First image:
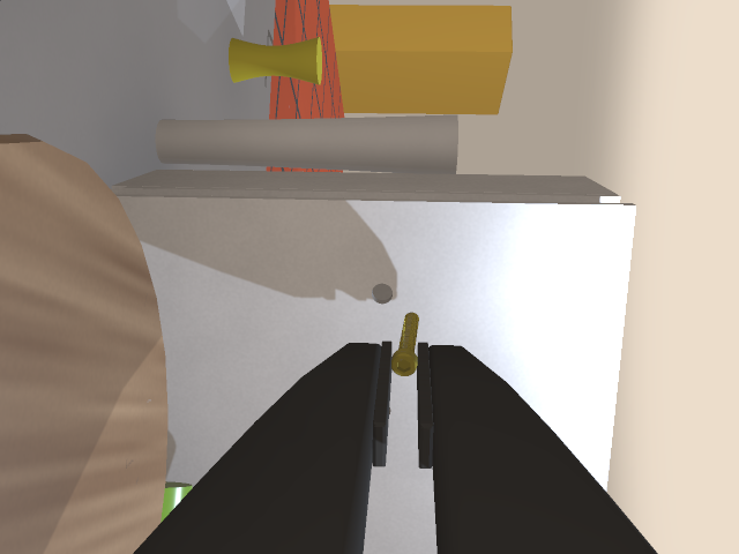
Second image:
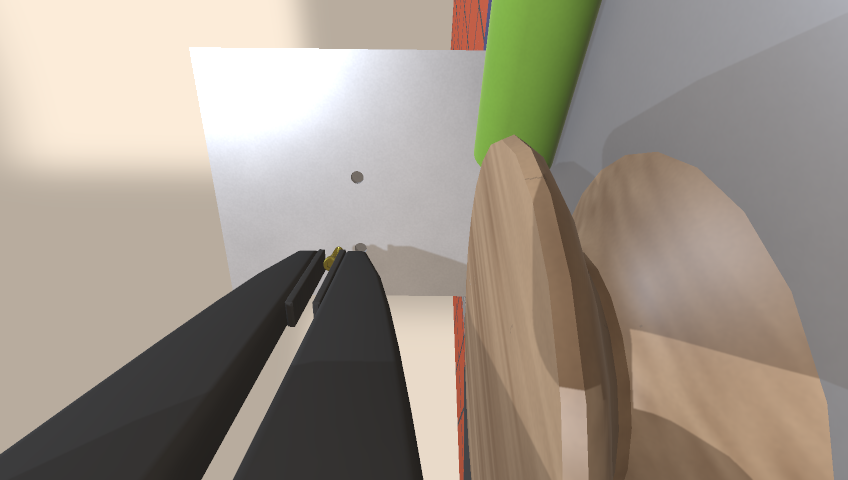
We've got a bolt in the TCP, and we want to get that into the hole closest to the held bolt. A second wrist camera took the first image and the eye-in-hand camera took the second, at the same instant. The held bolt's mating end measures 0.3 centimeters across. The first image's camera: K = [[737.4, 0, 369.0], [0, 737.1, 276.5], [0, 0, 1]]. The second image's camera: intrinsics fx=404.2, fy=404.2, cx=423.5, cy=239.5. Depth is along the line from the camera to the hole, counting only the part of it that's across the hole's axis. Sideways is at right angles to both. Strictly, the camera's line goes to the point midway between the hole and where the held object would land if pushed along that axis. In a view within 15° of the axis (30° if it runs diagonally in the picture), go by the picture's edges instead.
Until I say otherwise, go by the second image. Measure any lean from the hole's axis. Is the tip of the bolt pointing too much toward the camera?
No
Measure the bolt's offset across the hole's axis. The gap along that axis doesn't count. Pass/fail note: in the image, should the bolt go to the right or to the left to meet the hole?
To the right
